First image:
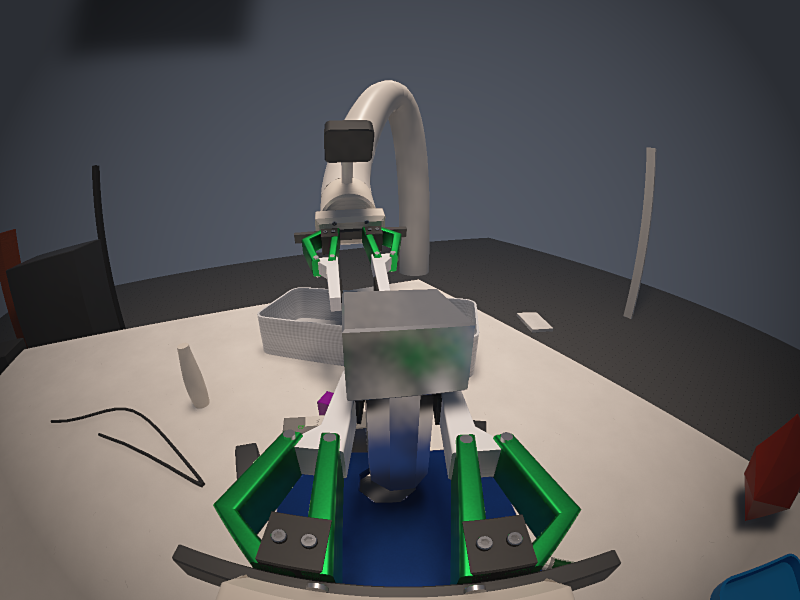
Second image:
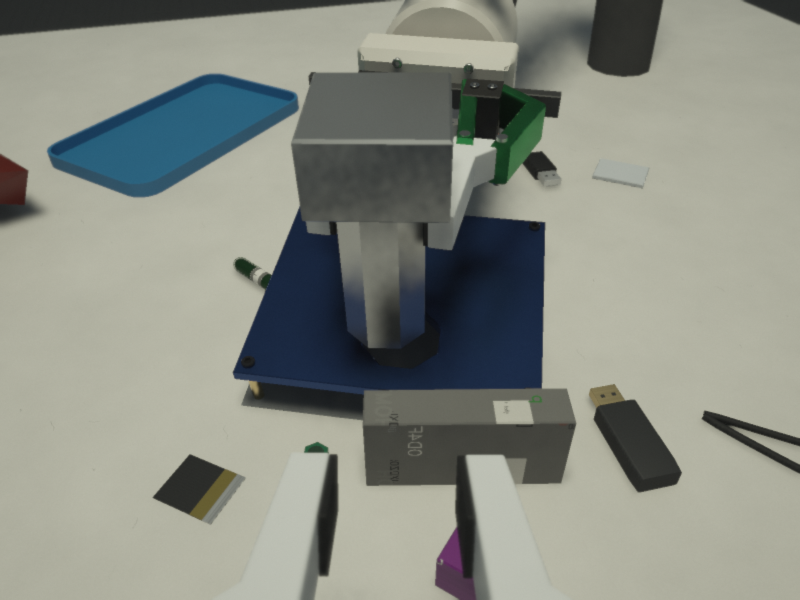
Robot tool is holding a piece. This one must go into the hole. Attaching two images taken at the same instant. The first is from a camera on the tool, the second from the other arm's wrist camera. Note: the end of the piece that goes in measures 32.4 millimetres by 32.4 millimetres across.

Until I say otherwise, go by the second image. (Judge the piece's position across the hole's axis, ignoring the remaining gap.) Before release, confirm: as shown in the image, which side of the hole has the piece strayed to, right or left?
Left
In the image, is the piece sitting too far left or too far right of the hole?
Left
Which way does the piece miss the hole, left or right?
left
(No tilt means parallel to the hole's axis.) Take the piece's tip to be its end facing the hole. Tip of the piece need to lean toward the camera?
No
